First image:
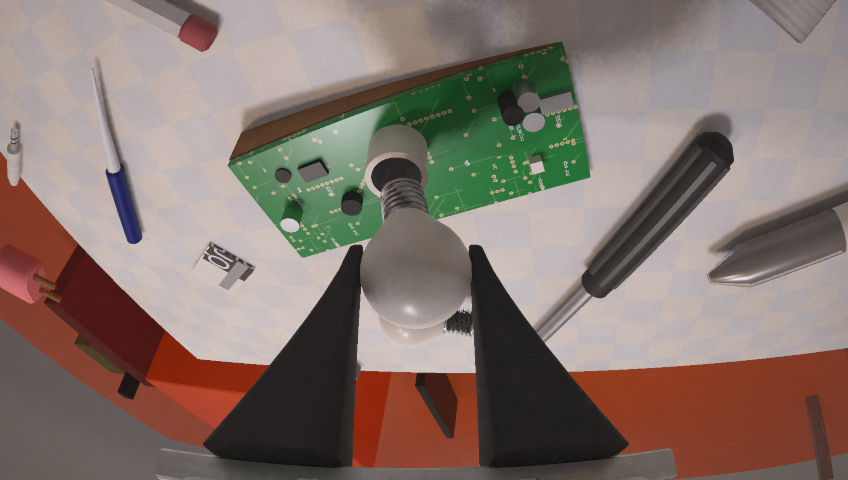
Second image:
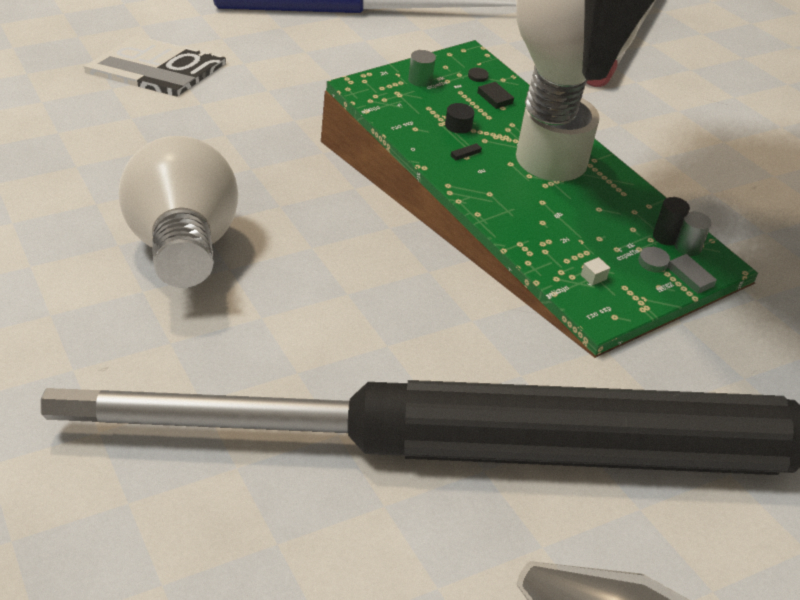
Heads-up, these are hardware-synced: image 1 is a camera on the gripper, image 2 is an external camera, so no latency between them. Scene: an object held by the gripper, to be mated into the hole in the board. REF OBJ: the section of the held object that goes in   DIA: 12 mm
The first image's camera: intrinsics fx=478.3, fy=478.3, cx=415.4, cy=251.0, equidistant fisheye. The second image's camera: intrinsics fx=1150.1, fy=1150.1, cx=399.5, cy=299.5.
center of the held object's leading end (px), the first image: x=401, y=193
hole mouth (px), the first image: x=396, y=177
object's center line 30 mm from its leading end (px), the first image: x=417, y=283
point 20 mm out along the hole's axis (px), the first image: x=393, y=231
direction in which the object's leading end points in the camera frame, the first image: [-0.14, -0.75, 0.65]
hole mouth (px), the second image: x=562, y=112
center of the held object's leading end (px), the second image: x=551, y=108
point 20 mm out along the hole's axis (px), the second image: x=581, y=34
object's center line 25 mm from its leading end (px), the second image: x=576, y=17
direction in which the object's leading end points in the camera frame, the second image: [-0.11, 0.62, 0.78]
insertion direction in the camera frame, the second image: [-0.10, 0.72, 0.69]
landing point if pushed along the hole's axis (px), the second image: x=549, y=116
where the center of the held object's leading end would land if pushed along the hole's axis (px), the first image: x=402, y=188
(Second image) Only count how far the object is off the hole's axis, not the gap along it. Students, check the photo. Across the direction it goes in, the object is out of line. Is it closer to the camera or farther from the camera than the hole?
Closer
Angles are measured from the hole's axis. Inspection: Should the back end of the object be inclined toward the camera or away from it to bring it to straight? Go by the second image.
The back end should be inclined 7.6° away from the camera.
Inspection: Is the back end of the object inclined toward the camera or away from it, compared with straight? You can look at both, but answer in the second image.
The back end is inclined 7.6° toward the camera.
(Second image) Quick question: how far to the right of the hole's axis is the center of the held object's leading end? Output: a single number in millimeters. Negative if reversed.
-2.7
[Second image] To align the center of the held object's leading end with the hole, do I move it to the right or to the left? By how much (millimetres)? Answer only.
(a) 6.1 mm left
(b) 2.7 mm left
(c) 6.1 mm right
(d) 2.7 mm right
d
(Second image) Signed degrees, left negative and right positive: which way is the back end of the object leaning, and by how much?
+2.3°
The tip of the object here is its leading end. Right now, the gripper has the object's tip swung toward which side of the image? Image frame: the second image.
Left
